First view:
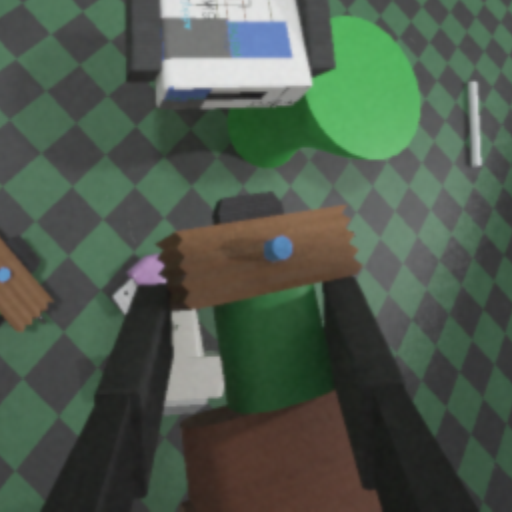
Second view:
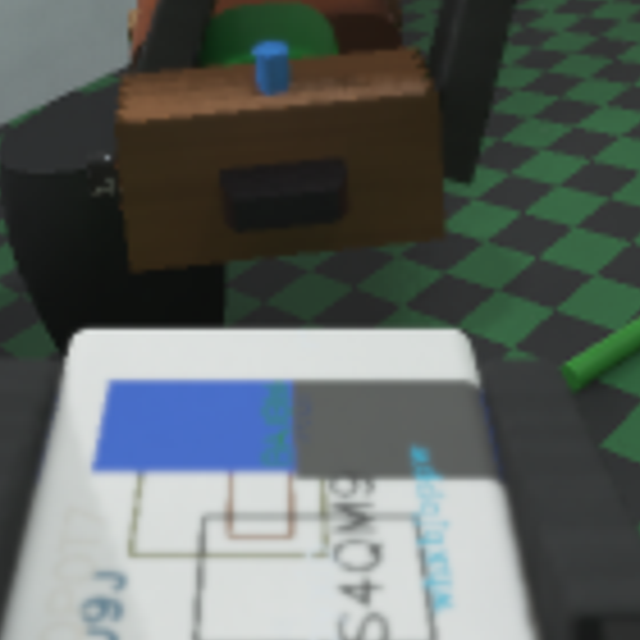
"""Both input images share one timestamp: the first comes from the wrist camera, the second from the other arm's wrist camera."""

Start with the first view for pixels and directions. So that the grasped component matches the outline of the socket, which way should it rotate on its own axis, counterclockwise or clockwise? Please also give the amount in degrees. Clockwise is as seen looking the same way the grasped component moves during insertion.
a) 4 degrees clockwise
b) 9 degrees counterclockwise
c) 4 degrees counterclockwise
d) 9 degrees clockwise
c
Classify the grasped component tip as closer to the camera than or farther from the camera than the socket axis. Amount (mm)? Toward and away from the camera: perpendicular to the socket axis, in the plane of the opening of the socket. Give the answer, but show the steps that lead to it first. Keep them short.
The first view: tip at [244, 196], socket at [235, 96]
The second view: tip at [287, 211], socket at [270, 388]
Let g be the gap along the axis, d the offset away from the first view's camera, and s the offset to the right in the first view
s ≈ -1.0 mm
In the first view it looks 26.8 mm out along the axis: 0.95 g + 0.33 d = 26.8
In the second view it looks 21.7 mm out along the axis: 0.63 g - 0.74 d + 0.23 s = 21.7
Solving: g = 29.7 mm, d = -4.3 mm
Answer: 4.3 mm closer
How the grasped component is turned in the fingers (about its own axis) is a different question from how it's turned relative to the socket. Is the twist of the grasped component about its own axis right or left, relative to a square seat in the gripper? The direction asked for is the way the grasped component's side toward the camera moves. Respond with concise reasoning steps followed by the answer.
Across its tip, its midline runs from [219, 199] to [269, 192]
Square in the fingers, that would run from [218, 201] to [271, 191]
So it's rolled about 20° right
Answer: right
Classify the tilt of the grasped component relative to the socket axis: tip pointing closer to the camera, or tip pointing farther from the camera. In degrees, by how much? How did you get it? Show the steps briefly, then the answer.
Tip at [244, 196]
50 mm back along its center line: [285, 417]
If it were straight, that would be at [272, 420]
The difference has a component of 0.7 px farther from the camera
At about 1.02 px/mm, that's 0.7 / 1.02 = 0.7 mm
Its tail end leans asin(0.7 / 50) = 1° that way, so its tip points closer to the camera
Answer: 1 degree closer
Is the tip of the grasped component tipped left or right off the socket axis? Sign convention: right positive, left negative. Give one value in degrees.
-3
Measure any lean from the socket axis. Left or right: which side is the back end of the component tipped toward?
Right
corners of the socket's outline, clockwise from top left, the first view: [208, 92], [268, 91], [261, 99], [203, 100]
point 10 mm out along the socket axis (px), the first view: [239, 128]
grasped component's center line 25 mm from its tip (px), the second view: [275, 122]
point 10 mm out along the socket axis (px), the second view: [270, 330]
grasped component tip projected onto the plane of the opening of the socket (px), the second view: [290, 358]
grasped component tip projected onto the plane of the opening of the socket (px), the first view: [231, 91]
